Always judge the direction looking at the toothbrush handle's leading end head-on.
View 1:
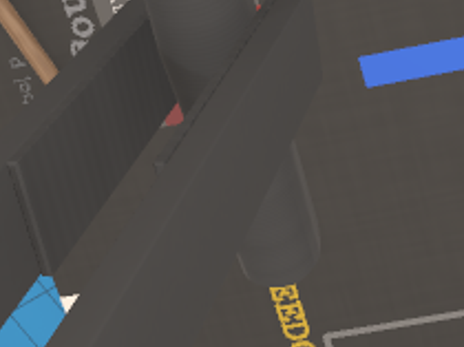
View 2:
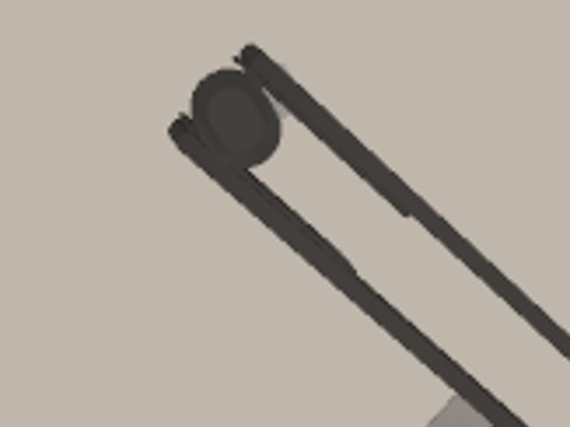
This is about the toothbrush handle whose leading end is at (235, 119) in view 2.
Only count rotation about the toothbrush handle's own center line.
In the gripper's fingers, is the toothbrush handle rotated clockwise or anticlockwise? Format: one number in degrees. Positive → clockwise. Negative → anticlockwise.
16

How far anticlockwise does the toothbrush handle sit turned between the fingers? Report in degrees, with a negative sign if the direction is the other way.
-16
